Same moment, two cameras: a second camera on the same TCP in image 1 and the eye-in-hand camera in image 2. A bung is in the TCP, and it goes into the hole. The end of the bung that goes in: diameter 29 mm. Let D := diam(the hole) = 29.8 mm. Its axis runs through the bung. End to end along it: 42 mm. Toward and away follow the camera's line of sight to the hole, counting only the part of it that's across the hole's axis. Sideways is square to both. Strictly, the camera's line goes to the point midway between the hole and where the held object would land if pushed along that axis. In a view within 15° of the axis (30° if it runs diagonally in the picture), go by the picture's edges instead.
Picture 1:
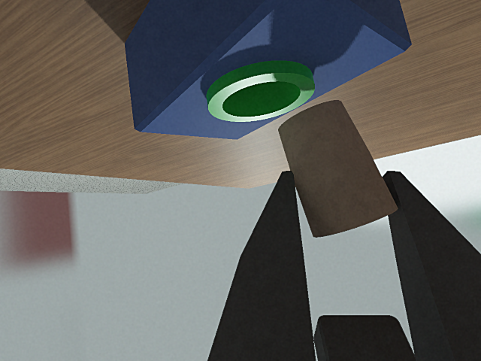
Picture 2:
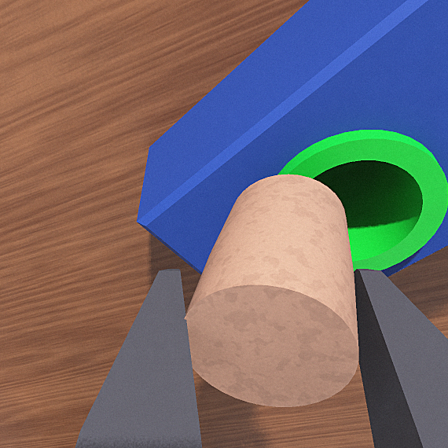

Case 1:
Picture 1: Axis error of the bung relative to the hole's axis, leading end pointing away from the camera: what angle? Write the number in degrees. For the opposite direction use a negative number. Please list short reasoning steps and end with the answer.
If it were straight, the bung would be seen about 72° from end-on
It's seen about 76° from end-on
Its tail end leans 76 - 72 = 4° farther from the camera, so its leading end points closer to the camera
=> -4
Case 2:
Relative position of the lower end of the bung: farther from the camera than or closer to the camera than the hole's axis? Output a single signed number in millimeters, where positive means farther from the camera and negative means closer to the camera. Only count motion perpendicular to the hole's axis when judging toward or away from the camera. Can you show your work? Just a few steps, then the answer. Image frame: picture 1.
Picture 1: leading end at (309, 117), hole at (261, 101)
Picture 2: leading end at (286, 222), hole at (353, 214)
Let g be the gap along the axis, d the offset away from picture 1's camera, and s the offset to the right in picture 1
s ≈ 16.4 mm
In picture 1 it looks 9.6 mm out along the axis: 0.92 g + 0.39 d - 0.03 s = 9.6
In picture 2 it looks -2.9 mm out along the axis: 0.6 g - 0.76 d - 0.25 s = -2.9
Solving: g = 8.7 mm, d = 5.3 mm
=> 5.3
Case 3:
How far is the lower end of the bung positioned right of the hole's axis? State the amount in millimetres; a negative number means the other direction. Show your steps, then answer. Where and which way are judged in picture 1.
Leading end at (309, 117), hole at (261, 101)
Gap along the axis ≈ 8.7 mm
Pushed straight in, it lands at (304, 96)
Its miss has a component of 43.7 px right
Scale that way ≈ 2.66 px/mm
Offset = 43.7 / 2.66 = 16.4 mm
=> 16.4
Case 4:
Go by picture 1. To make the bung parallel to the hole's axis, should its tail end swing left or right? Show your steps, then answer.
Leading end at (309, 117)
30 mm back along its center line: (340, 191)
If it were straight, that would be at (325, 194)
The difference has a component of 15.4 px right
At about 2.83 px/mm, that's 15.4 / 2.83 = 5.4 mm
Its tail end leans asin(5.4 / 30) = 10° that way, so its leading end points left
=> left
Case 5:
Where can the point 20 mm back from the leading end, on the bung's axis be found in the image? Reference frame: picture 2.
(277, 275)
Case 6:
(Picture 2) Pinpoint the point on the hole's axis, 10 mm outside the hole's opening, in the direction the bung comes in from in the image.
(361, 239)
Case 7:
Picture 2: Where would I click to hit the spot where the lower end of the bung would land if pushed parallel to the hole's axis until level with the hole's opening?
(282, 202)
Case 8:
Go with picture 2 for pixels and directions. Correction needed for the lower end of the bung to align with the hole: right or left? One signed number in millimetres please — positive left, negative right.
-14.7
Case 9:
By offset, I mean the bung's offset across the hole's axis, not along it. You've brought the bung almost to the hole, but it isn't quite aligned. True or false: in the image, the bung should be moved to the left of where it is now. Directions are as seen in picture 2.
False
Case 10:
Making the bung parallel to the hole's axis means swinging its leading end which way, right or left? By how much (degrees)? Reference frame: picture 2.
9° left
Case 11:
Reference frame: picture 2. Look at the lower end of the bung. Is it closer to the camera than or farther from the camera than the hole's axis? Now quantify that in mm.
9.0 mm closer
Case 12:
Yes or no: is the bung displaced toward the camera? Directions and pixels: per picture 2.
Yes
